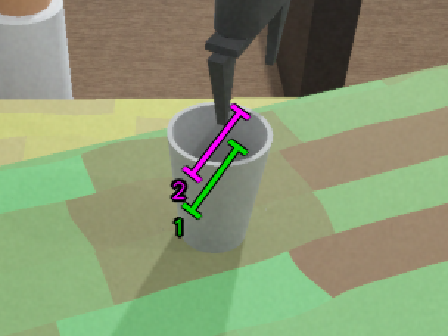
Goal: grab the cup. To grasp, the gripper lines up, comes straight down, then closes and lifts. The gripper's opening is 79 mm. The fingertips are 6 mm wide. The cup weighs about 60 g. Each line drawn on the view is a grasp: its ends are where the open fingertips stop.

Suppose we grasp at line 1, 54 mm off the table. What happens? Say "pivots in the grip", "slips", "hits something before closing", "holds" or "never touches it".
holds
